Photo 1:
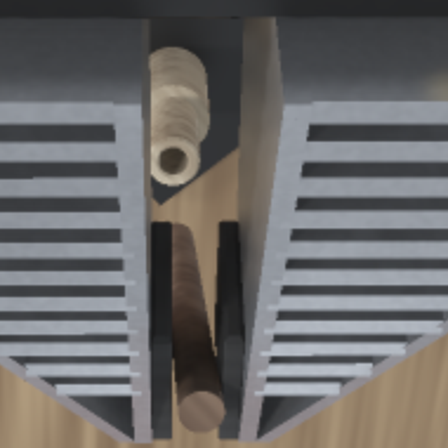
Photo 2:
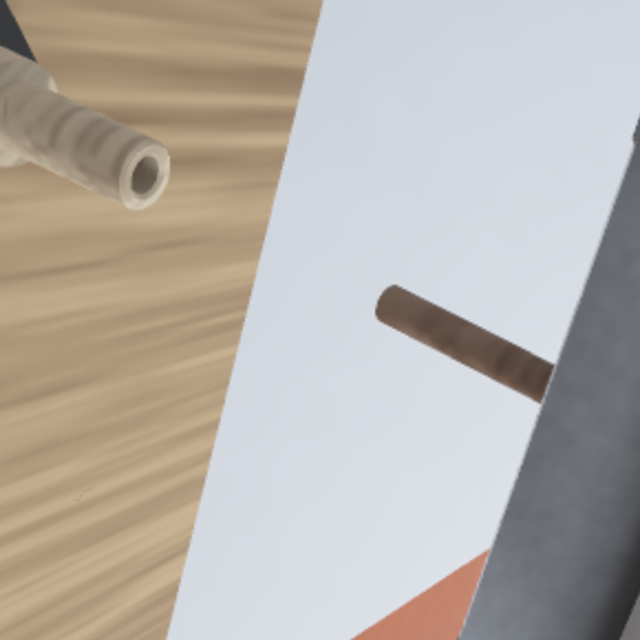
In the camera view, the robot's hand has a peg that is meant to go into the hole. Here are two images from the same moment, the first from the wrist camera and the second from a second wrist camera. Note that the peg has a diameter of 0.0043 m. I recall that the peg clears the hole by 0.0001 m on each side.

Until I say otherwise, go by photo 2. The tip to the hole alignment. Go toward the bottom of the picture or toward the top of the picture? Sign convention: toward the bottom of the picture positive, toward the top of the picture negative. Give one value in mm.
-1
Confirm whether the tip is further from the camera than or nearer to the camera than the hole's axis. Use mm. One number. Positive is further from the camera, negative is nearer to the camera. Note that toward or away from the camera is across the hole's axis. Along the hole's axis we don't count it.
-4
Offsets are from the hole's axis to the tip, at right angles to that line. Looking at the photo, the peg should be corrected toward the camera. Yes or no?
No
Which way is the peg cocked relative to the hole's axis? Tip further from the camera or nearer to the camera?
further
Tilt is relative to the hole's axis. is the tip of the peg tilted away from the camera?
yes
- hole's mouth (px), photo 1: (173, 162)
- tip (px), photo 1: (176, 238)
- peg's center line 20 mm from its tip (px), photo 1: (185, 296)
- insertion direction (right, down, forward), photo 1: [-0.01, -0.50, 0.87]
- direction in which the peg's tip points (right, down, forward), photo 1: [-0.04, -0.36, 0.93]
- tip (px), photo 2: (388, 303)
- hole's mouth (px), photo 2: (147, 176)
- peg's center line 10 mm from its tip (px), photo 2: (466, 343)
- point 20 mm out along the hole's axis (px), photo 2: (307, 252)
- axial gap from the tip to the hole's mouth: 32 mm
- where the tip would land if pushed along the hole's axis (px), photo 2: (124, 177)
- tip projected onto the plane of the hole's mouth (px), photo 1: (175, 139)
